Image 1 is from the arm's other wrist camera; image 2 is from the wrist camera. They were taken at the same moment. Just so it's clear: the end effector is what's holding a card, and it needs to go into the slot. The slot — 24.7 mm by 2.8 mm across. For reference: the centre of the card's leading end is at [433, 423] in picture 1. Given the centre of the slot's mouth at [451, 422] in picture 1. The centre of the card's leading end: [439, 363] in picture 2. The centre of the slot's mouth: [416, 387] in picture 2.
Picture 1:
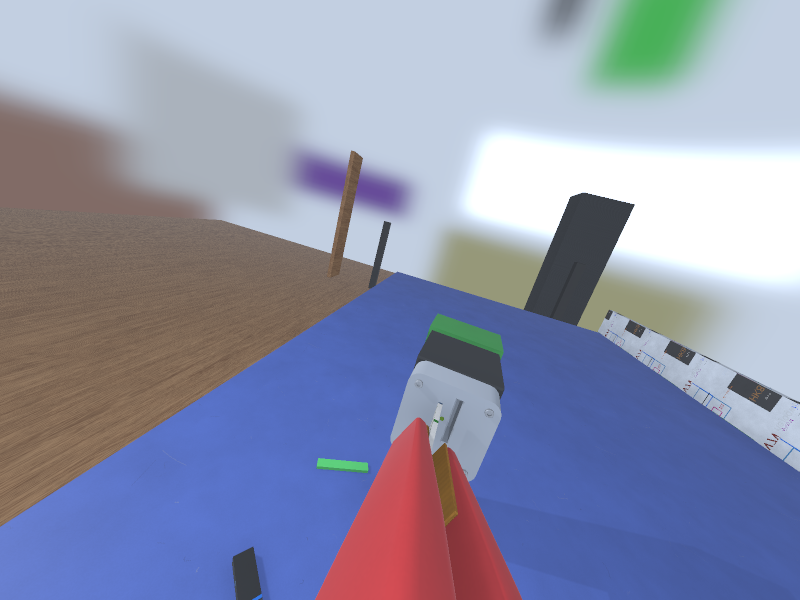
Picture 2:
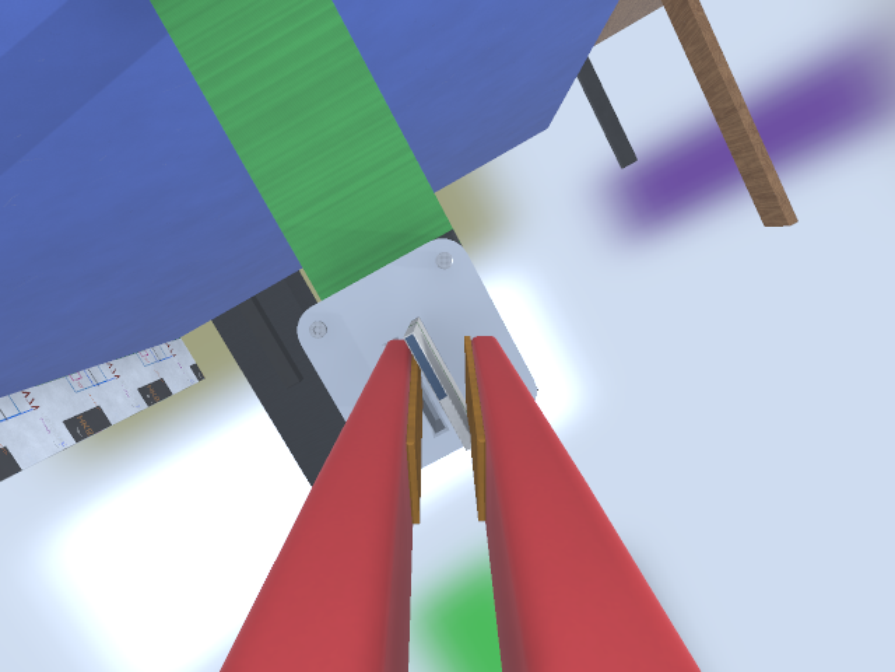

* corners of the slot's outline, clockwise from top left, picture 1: [457, 400], [462, 402], [446, 444], [441, 441]
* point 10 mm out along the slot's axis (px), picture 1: [449, 437]
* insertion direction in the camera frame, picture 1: [0.29, -0.19, 0.94]
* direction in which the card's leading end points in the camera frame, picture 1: [0.29, -0.19, 0.94]
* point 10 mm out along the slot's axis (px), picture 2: [414, 397]
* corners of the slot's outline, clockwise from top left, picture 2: [385, 345], [396, 340], [445, 429], [435, 434]
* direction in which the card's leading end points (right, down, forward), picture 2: [-0.01, -0.13, 0.99]
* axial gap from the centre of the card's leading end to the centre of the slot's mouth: 2.0 mm
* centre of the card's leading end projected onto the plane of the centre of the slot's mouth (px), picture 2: [439, 361]
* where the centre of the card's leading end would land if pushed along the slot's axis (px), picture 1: [434, 420]
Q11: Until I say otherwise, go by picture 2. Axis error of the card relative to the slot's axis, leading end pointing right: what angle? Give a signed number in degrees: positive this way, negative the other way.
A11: 0.0
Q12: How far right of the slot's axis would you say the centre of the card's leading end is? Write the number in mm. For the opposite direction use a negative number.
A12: 5.7
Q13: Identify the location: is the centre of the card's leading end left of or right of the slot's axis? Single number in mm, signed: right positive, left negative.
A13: 5.7
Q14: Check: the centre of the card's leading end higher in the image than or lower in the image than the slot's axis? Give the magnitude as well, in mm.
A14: 6.3 mm higher
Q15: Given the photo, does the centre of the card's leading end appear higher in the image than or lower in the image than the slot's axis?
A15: higher
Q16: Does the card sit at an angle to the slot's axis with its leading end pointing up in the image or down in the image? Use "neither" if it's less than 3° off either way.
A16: neither
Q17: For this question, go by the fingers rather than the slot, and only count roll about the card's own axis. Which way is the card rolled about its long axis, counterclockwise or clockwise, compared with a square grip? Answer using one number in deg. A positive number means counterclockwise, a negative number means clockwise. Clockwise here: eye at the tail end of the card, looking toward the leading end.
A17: 26.2
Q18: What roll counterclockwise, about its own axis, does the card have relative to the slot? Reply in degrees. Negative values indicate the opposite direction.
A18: 0.0
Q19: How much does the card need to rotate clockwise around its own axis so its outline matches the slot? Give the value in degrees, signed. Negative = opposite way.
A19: 0.0
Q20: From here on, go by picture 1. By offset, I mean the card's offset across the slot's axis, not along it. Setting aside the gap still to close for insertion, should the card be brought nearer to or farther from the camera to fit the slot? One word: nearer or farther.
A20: nearer
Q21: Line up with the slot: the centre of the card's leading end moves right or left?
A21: right
